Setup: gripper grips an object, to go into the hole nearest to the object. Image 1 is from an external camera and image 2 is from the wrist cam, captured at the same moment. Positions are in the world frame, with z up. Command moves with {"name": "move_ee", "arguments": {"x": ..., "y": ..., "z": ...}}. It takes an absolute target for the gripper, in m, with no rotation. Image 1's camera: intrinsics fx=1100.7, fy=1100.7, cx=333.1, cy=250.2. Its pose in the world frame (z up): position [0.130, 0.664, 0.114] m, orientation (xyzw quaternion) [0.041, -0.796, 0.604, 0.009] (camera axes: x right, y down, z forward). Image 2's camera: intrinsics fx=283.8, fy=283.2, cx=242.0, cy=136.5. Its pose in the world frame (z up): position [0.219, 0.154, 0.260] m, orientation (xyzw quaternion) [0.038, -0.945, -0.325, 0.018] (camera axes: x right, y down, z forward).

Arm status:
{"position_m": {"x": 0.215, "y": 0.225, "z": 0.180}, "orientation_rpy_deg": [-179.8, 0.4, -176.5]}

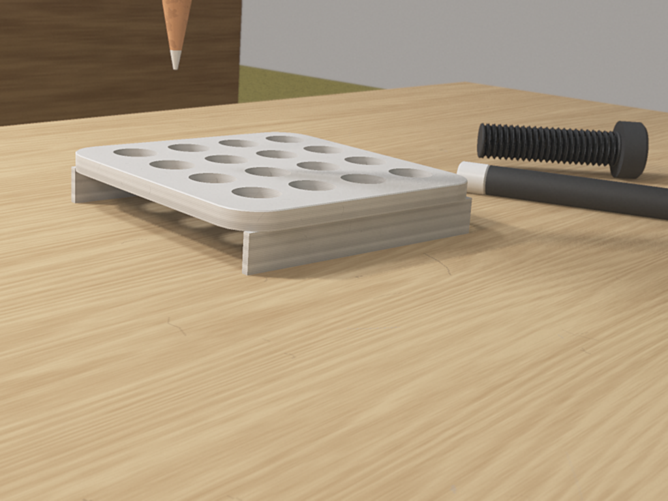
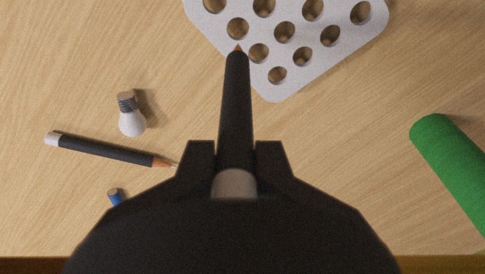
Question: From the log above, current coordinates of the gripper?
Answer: {"x": 0.215, "y": 0.225, "z": 0.180}
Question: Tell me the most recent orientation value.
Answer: [-179.8, 0.4, -176.5]
